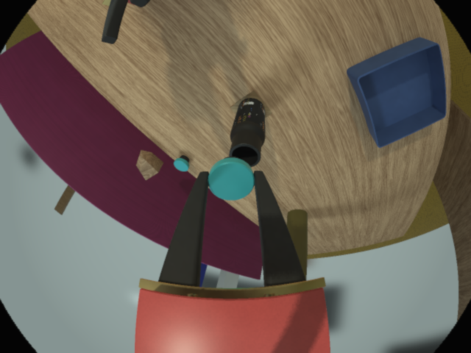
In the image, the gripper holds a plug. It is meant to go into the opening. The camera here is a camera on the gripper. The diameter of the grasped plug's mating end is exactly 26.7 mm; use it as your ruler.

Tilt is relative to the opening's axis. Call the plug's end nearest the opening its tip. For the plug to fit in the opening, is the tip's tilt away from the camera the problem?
Yes
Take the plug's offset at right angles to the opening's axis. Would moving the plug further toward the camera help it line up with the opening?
No
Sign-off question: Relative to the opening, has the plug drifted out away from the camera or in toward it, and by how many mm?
In toward the camera, 4.6 mm
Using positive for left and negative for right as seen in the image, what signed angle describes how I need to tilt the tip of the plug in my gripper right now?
-6°
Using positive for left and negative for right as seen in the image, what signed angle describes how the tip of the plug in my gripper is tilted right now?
6°
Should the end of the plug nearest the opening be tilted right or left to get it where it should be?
right
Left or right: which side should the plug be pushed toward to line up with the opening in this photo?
right
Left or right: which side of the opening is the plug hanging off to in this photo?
left
